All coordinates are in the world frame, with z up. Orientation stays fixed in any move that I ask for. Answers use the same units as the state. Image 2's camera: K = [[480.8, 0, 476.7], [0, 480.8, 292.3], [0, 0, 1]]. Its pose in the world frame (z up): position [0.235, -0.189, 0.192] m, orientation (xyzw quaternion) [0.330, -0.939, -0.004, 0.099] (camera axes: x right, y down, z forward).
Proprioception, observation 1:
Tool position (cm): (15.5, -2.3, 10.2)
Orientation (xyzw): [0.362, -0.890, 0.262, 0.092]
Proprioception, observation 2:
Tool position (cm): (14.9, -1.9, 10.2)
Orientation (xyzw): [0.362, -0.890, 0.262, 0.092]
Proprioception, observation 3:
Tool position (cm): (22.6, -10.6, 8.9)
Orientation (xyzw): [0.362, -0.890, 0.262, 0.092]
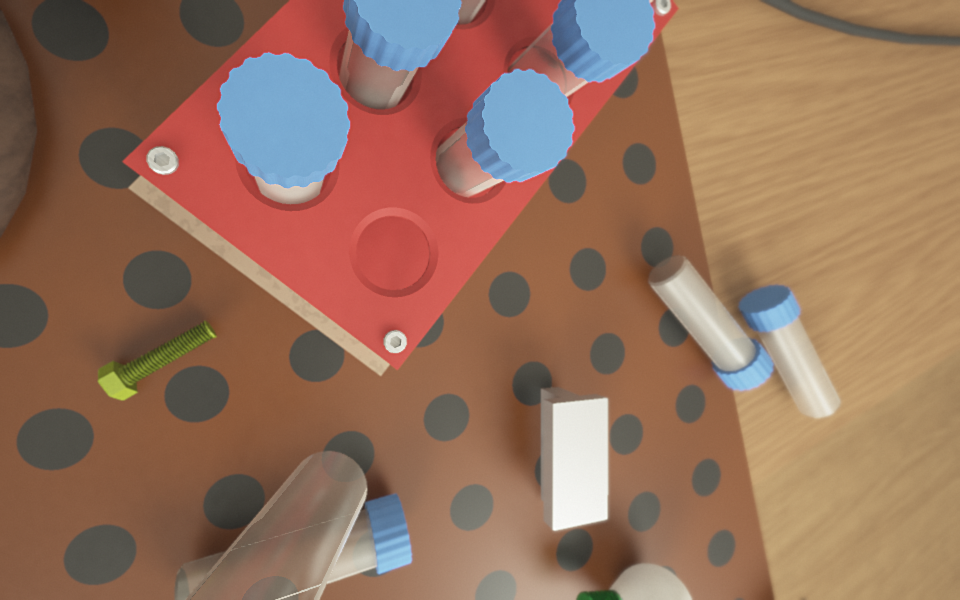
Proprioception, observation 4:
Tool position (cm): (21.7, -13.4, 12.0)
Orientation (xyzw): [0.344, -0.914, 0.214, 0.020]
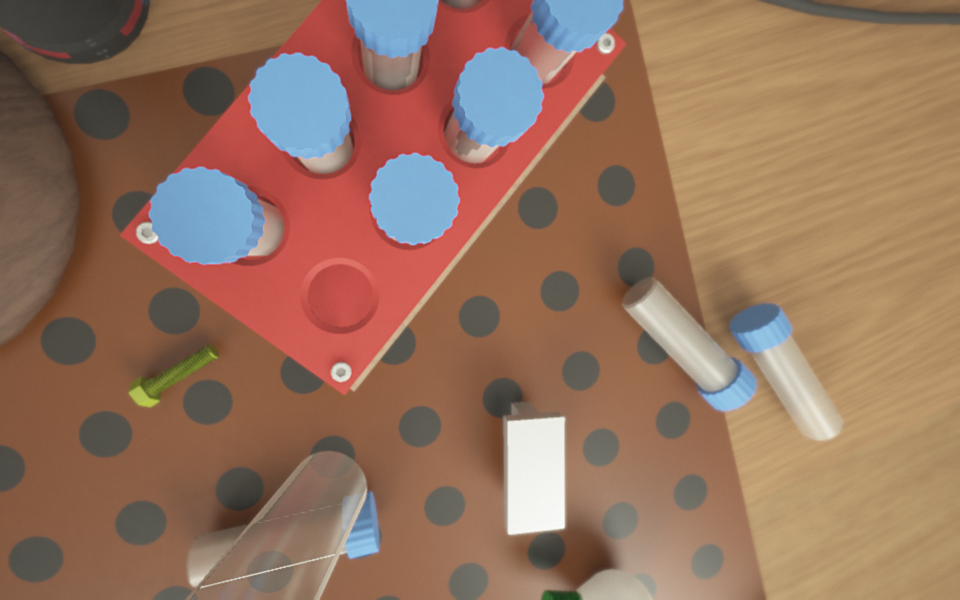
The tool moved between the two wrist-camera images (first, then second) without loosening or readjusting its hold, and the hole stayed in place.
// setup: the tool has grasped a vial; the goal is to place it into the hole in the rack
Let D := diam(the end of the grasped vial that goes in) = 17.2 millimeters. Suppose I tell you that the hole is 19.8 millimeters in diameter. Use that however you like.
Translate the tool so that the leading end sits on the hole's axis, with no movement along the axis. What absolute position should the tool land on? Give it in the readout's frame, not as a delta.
(24.3, -16.5, 12.0)

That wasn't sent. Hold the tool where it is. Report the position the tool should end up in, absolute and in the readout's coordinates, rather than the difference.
(21.7, -13.4, 12.0)

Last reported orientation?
[0.344, -0.914, 0.214, 0.020]
